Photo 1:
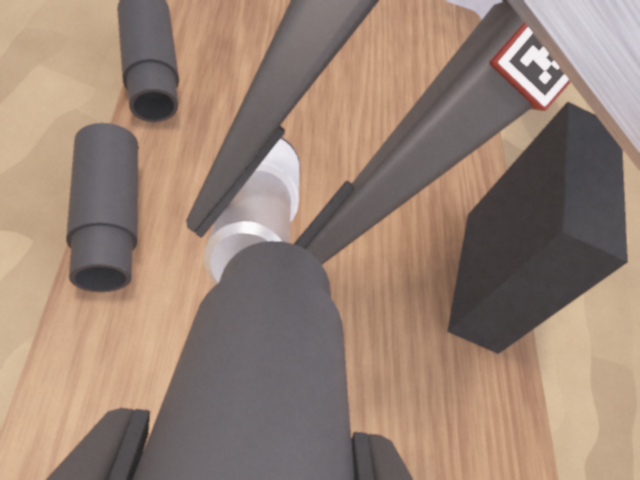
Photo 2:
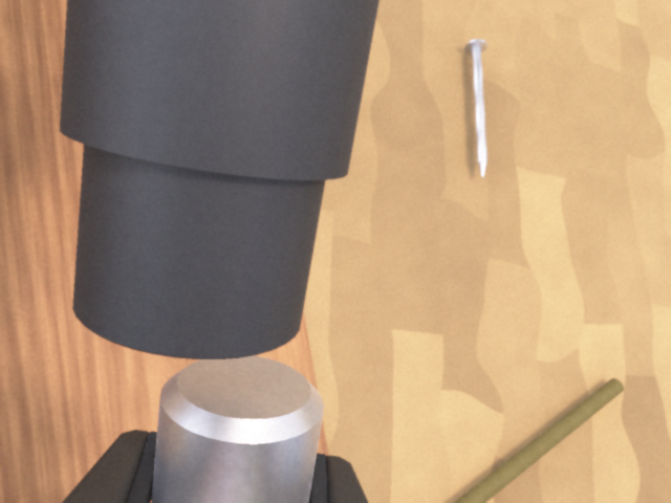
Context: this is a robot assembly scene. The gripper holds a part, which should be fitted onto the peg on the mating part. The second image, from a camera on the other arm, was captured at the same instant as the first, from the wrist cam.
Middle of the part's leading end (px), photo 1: (275, 291)
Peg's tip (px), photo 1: (245, 264)
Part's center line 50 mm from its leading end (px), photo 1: (252, 449)
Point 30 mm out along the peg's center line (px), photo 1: (231, 332)
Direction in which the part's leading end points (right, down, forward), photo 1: [-0.01, -0.39, 0.92]
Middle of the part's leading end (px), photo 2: (191, 311)
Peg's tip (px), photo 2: (245, 383)
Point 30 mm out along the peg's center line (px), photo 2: (275, 141)
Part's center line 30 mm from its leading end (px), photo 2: (225, 35)
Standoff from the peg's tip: 1.01 cm
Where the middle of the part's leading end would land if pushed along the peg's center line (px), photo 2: (184, 390)
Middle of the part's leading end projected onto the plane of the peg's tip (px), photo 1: (276, 271)

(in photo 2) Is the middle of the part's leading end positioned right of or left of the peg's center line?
Left

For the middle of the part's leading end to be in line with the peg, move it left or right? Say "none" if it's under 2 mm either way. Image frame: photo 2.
Right

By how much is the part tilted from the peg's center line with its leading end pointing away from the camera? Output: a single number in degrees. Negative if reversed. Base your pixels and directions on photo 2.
0

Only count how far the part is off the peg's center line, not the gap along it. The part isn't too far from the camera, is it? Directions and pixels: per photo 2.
No, it isn't.

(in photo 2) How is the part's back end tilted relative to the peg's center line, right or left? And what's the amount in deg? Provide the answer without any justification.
Right, 1°

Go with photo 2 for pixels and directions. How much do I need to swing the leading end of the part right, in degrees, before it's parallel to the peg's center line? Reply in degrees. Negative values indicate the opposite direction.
1
